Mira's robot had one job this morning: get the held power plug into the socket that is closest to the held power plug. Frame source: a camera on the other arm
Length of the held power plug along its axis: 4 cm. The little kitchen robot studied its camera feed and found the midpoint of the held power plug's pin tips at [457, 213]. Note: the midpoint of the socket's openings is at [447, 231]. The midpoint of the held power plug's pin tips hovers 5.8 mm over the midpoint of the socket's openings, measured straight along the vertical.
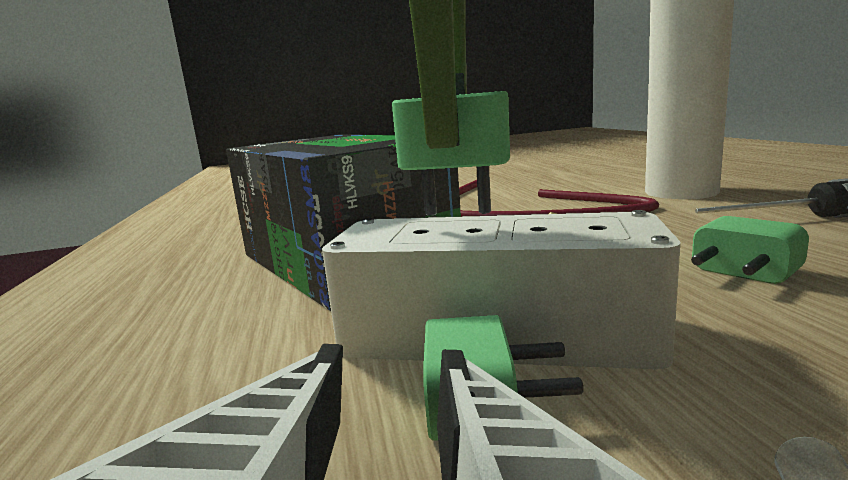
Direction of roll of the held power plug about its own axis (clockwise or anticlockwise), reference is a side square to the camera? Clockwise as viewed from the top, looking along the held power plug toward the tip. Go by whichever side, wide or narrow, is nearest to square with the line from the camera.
clockwise
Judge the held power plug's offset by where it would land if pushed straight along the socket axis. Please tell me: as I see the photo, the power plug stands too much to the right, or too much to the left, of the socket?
Too much to the right
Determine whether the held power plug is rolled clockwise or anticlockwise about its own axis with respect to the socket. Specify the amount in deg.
1° anticlockwise
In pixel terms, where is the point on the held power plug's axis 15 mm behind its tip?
[455, 171]
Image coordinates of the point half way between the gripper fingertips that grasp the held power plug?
[449, 142]
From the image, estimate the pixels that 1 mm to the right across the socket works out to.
2.8
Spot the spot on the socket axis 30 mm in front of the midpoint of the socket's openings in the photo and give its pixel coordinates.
[441, 145]
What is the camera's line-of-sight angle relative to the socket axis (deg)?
75
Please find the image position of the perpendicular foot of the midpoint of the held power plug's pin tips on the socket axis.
[446, 215]
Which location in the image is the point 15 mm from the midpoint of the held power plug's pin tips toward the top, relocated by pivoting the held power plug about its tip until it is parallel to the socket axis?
[455, 171]
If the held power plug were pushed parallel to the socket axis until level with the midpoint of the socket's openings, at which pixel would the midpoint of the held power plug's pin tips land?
[458, 229]
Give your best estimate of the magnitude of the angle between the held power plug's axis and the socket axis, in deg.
0
